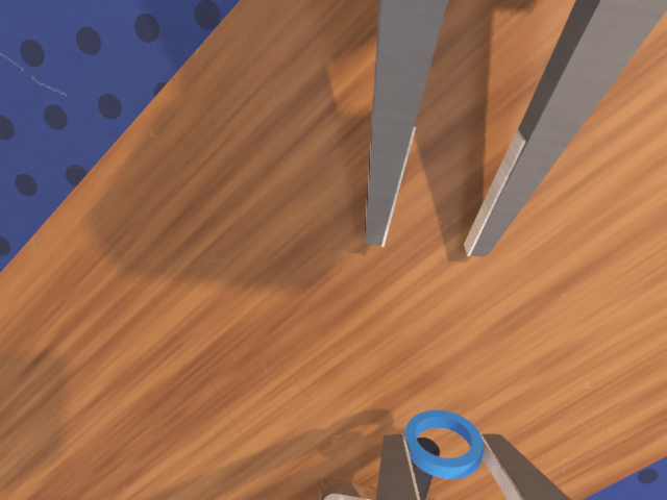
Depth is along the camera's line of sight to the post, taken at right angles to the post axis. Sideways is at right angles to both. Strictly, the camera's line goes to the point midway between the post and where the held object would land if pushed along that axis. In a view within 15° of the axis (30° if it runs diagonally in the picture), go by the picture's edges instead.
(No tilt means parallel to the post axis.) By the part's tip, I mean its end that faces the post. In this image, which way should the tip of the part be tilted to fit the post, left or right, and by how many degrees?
Left, 12 degrees
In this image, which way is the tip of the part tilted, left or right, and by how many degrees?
Right, 12 degrees
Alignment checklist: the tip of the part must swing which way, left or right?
left
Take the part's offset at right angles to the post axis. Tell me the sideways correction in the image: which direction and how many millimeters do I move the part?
Left, 4.4 mm
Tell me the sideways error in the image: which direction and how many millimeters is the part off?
Right, 4.4 mm
